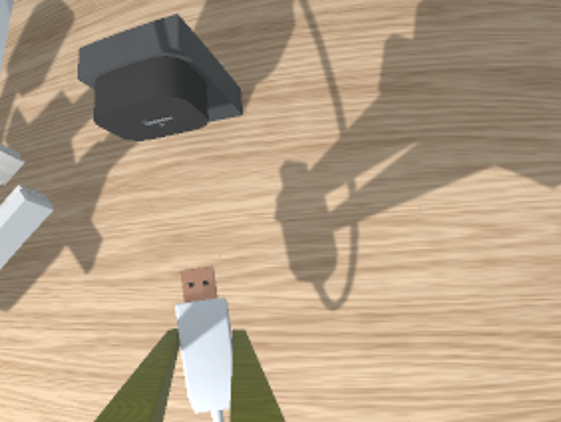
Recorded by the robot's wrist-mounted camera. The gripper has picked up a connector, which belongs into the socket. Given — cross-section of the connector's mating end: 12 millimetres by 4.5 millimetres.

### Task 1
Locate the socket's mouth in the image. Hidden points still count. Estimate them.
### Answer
[156, 120]
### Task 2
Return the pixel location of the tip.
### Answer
[197, 269]
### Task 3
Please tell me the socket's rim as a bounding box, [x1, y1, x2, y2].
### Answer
[140, 114, 172, 125]
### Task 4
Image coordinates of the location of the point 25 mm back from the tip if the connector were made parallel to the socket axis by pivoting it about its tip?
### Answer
[201, 337]
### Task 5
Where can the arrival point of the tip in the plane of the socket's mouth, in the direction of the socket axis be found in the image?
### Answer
[188, 111]
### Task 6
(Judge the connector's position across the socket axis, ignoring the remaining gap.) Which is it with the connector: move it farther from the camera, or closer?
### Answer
Move it farther from the camera, 7.1 mm.
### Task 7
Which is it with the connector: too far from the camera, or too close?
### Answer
Too close to the camera, 7.1 mm.
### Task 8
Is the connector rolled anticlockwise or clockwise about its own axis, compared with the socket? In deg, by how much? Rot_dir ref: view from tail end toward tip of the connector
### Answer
Can't tell exactly from this view: probably between 28° clockwise and 0°. A closer look or another angle would help.
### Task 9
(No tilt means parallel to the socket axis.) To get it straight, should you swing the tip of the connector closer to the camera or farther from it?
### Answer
closer
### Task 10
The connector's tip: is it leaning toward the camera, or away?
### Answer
away
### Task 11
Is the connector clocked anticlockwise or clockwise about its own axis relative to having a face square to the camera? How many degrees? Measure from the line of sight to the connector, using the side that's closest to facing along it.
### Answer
Can't tell exactly from this view: somewhere between 18° clockwise and 11° anticlockwise. I'd look again from closer, or from another side.
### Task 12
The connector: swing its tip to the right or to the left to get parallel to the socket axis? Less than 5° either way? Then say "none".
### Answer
none
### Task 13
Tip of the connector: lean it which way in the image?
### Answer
Right
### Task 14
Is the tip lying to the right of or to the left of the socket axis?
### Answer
Right
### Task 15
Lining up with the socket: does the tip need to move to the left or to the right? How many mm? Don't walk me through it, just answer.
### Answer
12.8 mm left
